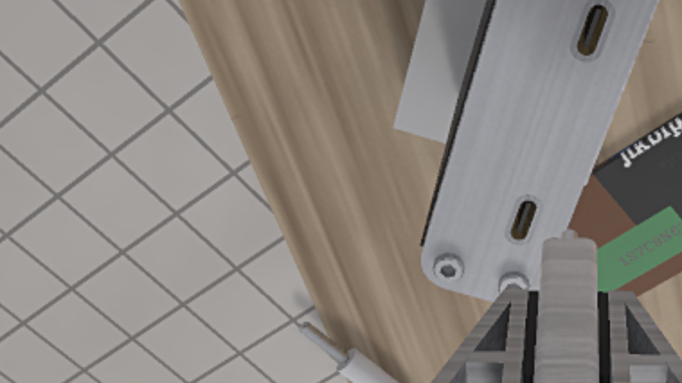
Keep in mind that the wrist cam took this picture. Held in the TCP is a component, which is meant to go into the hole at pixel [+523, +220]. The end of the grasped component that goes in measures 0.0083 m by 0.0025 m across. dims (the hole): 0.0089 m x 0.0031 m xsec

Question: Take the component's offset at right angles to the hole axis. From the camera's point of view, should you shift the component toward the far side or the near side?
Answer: The far side

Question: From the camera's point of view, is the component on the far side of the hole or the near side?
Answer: The near side

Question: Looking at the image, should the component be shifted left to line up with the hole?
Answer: Yes

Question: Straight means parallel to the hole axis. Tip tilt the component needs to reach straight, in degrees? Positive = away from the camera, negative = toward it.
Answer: -2.1°

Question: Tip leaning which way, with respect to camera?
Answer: Away from the camera.

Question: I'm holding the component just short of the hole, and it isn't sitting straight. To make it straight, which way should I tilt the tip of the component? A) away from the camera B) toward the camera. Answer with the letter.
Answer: B

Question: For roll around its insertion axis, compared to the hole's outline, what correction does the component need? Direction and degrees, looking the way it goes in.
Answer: Clockwise 17.2°
